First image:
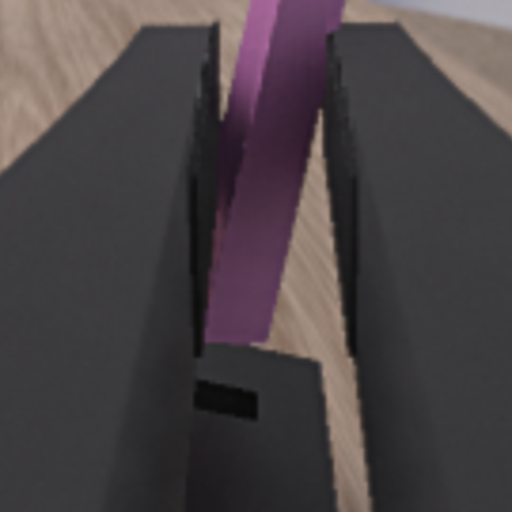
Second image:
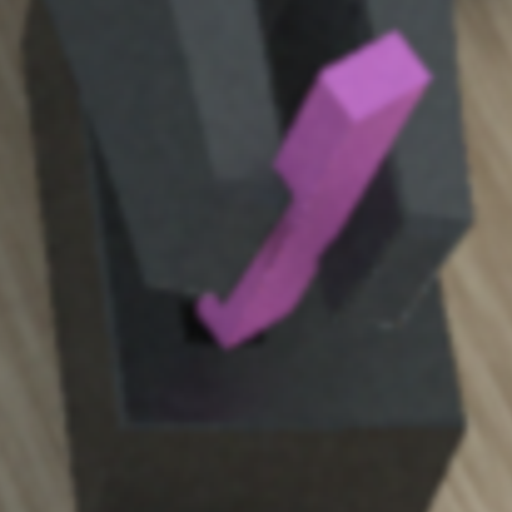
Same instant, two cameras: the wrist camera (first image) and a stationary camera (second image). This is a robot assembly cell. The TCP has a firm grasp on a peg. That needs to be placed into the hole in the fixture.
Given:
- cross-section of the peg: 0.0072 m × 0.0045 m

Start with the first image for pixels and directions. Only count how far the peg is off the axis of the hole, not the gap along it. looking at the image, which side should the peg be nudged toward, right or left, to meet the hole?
right
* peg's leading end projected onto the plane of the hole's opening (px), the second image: [233, 340]
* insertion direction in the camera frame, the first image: [-0.24, 0.95, 0.18]

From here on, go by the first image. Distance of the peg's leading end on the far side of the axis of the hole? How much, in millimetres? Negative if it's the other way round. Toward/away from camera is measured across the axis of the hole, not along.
+1.8

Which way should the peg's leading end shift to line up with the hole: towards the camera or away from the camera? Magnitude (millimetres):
towards, 1.8 mm

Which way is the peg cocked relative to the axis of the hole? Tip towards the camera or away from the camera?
towards
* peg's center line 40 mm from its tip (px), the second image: [362, 100]
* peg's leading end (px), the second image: [244, 308]
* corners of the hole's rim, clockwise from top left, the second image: [178, 300], [260, 300], [267, 344], [185, 344]
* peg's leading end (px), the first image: [221, 334]
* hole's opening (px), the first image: [215, 397]
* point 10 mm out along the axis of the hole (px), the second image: [244, 256]
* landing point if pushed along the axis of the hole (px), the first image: [208, 383]
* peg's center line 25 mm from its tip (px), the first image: [285, 58]

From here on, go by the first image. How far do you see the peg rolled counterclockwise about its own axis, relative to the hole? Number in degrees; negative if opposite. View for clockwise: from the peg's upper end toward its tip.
+30.6
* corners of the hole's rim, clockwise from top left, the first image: [176, 374], [257, 391], [257, 421], [172, 403]
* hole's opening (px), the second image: [222, 322]

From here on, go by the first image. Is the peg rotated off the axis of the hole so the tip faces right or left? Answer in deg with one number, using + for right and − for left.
+1.6

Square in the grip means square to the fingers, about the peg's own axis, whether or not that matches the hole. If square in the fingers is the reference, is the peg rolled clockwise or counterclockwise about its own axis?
counterclockwise
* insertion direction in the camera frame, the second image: [-0.09, 0.48, 0.87]
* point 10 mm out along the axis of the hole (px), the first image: [242, 294]
